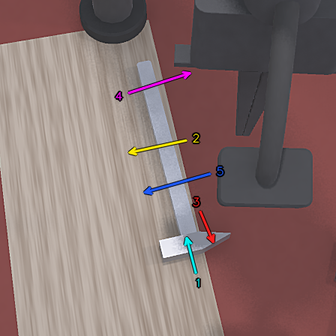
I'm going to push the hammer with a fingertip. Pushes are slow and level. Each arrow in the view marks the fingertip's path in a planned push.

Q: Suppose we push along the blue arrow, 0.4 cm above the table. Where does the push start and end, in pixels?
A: From (209, 173) to (144, 192)

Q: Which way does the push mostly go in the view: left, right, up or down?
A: left

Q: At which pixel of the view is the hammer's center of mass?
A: (184, 228)

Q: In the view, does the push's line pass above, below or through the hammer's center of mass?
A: Above it

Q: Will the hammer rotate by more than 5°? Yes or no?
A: Yes
